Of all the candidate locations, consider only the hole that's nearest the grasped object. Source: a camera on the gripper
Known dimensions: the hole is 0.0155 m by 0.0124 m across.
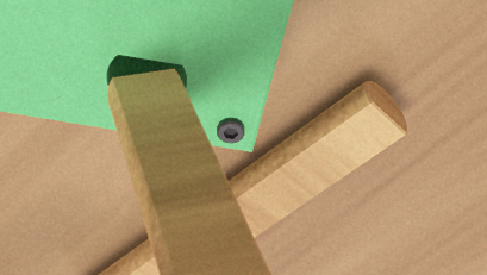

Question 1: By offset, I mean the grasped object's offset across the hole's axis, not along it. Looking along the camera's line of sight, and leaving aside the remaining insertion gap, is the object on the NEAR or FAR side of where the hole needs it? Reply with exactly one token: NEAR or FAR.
FAR
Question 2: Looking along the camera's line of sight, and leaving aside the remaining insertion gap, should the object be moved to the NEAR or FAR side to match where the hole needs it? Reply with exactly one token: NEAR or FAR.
NEAR
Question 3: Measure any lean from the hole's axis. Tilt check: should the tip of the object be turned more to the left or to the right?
right
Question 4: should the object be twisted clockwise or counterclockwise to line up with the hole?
clockwise
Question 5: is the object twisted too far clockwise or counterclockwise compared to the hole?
counterclockwise
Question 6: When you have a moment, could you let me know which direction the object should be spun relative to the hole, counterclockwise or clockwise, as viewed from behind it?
Clockwise
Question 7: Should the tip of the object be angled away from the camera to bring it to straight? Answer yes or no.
no
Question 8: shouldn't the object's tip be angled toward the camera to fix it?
yes
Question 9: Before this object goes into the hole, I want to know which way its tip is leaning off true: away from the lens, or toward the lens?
Away from the lens
